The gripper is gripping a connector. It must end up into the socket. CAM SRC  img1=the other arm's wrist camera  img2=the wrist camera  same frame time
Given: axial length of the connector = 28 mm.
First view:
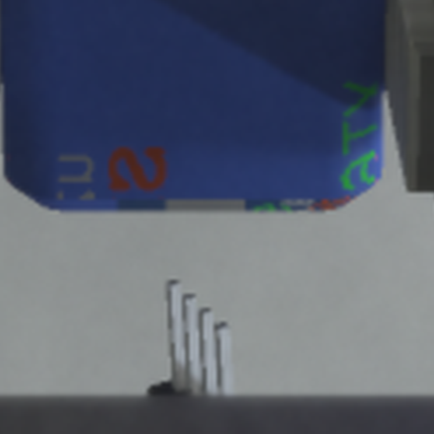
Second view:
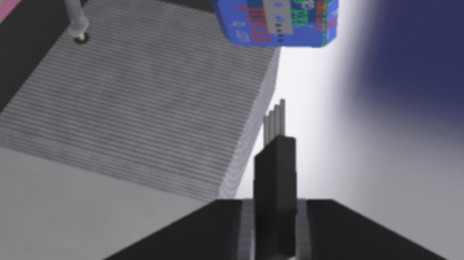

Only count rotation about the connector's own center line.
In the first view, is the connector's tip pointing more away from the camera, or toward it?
toward

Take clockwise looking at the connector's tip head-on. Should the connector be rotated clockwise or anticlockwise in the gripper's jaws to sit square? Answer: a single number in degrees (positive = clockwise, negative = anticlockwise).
22

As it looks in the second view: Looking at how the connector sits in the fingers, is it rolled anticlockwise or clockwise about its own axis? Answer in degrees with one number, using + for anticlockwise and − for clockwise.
-22
